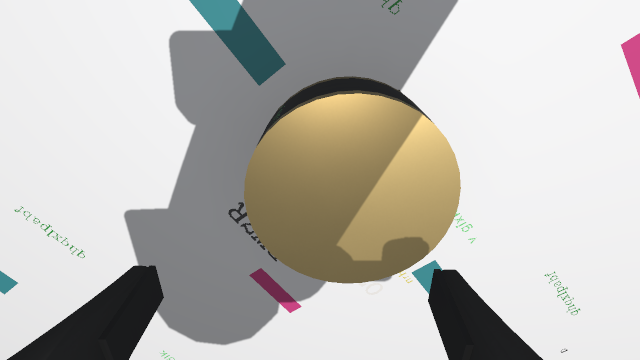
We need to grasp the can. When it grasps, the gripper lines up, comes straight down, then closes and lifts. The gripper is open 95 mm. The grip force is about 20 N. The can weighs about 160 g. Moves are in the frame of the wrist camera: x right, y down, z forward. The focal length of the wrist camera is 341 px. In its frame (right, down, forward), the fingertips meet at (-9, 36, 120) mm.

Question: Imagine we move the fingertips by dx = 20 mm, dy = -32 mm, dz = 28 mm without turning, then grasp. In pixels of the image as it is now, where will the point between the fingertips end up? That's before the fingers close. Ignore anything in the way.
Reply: (346, 188)

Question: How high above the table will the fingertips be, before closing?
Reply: 21 mm

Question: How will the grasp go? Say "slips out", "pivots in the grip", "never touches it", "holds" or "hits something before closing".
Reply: holds
